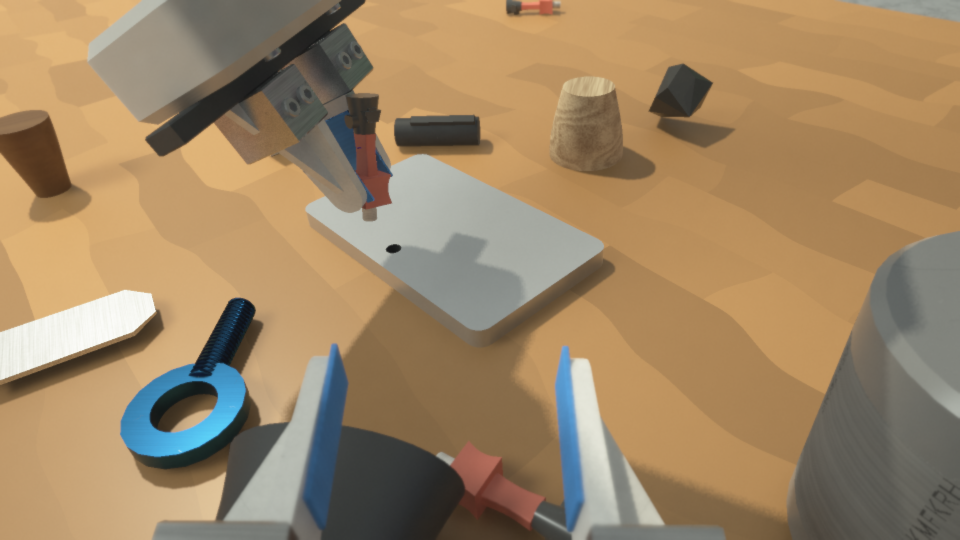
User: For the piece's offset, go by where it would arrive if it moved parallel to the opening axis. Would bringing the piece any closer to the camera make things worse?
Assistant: Yes

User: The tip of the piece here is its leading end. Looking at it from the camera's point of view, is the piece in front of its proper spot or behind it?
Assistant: front

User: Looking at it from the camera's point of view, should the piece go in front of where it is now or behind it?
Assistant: behind

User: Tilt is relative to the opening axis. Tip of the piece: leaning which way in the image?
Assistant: Left

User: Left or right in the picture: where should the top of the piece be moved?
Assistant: Left

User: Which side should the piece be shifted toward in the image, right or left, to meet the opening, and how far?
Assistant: Right, 6.2 mm

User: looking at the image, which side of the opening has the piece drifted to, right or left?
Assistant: left

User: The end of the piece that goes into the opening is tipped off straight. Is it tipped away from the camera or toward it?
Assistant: toward

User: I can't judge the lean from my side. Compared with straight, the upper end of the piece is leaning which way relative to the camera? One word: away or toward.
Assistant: away

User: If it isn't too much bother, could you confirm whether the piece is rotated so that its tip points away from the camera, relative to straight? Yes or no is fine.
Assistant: No
